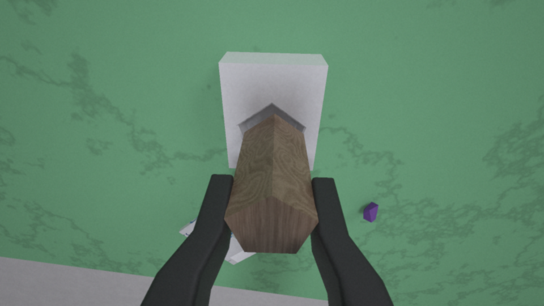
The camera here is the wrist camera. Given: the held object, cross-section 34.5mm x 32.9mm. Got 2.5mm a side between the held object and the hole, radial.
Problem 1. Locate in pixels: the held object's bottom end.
(273, 141)

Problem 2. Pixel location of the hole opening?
(271, 136)

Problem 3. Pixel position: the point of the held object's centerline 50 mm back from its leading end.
(271, 203)

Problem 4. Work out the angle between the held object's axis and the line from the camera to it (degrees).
32°

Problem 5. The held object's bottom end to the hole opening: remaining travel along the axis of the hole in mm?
8.1 mm

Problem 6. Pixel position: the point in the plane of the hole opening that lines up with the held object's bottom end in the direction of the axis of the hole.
(274, 134)

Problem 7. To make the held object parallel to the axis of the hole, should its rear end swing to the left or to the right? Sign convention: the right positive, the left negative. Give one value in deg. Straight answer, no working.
0

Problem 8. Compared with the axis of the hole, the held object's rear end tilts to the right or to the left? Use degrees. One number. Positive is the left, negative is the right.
0

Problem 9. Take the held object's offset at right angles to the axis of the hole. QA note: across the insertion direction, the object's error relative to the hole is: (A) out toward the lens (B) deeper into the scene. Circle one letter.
A

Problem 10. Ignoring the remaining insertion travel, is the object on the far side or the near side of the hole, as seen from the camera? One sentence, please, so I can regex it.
It is on the near side.
